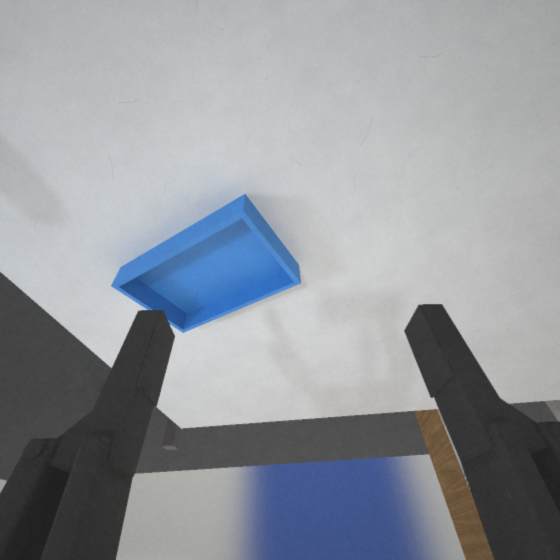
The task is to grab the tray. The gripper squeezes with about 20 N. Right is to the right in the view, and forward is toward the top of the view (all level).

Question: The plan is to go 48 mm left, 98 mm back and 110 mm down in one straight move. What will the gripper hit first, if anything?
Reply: The tray
